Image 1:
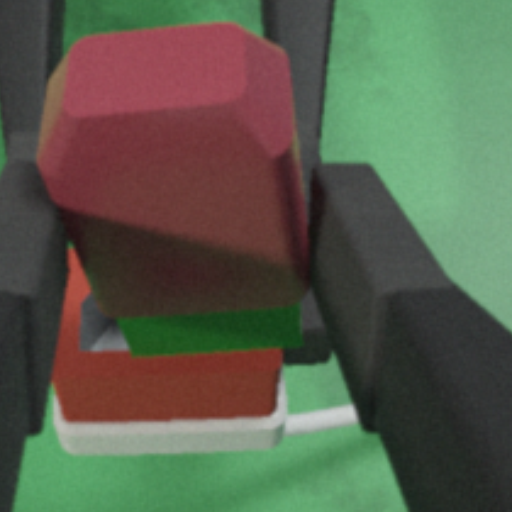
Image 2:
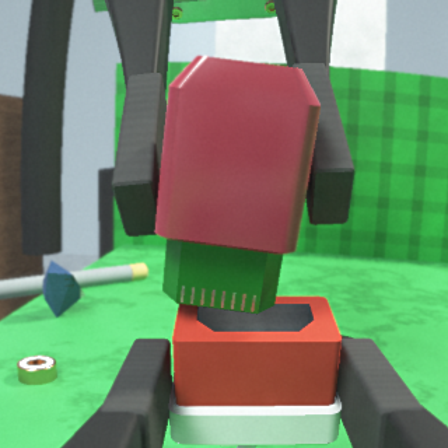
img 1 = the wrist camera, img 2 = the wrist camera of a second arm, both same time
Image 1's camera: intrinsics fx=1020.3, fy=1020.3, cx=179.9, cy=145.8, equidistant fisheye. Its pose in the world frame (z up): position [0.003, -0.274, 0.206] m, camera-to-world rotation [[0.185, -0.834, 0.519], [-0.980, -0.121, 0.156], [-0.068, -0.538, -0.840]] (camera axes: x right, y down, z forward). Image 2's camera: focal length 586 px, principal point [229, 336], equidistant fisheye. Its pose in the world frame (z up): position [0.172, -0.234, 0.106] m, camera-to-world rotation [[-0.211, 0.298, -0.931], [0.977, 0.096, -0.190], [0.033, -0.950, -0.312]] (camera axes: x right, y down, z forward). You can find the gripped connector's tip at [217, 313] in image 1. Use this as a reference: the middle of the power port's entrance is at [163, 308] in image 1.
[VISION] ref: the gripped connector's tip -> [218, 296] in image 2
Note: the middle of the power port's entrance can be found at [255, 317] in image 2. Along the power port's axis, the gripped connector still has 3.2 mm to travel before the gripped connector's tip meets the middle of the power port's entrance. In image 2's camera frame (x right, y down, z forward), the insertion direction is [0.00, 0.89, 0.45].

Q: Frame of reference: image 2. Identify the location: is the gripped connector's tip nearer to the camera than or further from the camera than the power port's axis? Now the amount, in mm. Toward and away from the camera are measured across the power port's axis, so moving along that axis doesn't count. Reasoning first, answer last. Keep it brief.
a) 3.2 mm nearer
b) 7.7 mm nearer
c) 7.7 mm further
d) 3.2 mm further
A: Image 2: leading end at [218, 296], power port at [255, 317]
Image 1: leading end at [217, 313], power port at [163, 308]
Let g be the gap along the axis, d the offset away from image 2's camera, and s the offset to the right in image 2
s ≈ -7.6 mm
In image 2 it looks 4.1 mm out along the axis: 0.91 g + 0.42 d + 0.01 s = 4.1
In image 1 it looks -1.5 mm out along the axis: 0.54 g - 0.84 d + 0.07 s = -1.5
Solving: g = 3.1 mm, d = 3.2 mm
=> d

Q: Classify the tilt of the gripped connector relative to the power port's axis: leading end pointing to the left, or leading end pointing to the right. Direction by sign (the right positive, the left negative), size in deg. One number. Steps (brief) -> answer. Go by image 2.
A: Leading end at [218, 296]
30 mm back along its center line: [237, 152]
If it were straight, that would be at [217, 151]
The difference has a component of 19.9 px to the right
At about 5.29 px/mm, that's 19.9 / 5.29 = 3.8 mm
Its tail end leans asin(3.8 / 30) = 7° that way, so its leading end points to the left
=> -7

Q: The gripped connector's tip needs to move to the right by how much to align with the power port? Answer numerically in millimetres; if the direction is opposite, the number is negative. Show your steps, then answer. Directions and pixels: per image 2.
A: Leading end at [218, 296], power port at [255, 317]
Gap along the axis ≈ 3.2 mm
Pushed straight in, it lands at [218, 310]
Its miss has a component of 36.8 px to the left
Scale that way ≈ 4.85 px/mm
Offset = 36.8 / 4.85 = 7.6 mm
=> +7.6

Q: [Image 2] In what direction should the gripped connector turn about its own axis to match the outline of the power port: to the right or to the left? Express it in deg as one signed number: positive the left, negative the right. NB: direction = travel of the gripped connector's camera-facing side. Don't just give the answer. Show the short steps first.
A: Across its leading end, its midline runs from [162, 289] to [274, 304]
Matched to the power port, that would run from [162, 290] to [274, 303]
So it's rolled about 2° to the left
=> -2
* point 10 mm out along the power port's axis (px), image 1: [159, 268]
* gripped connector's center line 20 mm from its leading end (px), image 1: [195, 227]
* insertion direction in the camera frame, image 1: [0.04, 0.66, 0.75]
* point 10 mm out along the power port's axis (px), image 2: [256, 270]
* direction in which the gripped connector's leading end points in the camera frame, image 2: [-0.13, 0.88, 0.45]
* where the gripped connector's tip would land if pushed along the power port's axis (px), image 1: [217, 325]

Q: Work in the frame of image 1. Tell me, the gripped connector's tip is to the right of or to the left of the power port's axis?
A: right

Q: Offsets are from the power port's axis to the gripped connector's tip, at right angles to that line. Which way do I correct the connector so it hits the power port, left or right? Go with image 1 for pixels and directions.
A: left

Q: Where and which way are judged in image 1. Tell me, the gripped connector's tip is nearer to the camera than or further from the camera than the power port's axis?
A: nearer

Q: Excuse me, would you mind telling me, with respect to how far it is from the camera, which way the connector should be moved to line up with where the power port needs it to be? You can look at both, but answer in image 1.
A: Farther from the camera
